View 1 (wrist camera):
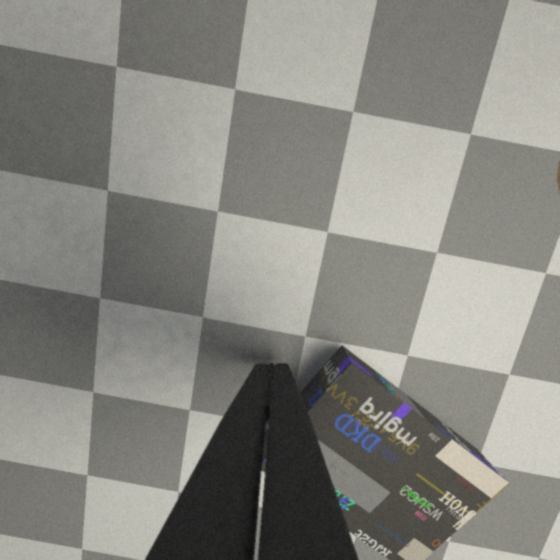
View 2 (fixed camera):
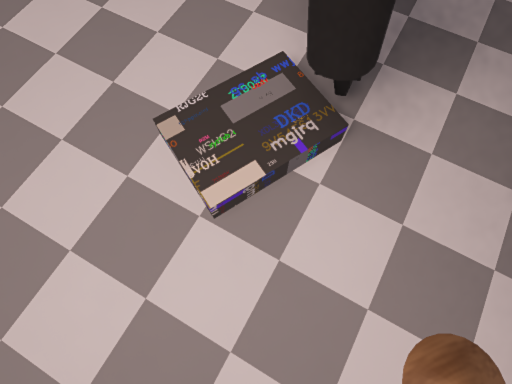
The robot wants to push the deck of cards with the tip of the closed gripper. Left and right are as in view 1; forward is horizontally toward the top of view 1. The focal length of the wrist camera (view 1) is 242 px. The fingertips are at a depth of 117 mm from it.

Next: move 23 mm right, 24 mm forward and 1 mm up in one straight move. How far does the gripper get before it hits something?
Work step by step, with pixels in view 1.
Path of the gripper's tip: [271, 369] to [320, 323]
Height above the table: 8 mm to 9 mm
Nothing is in the way.
Answer: All the way
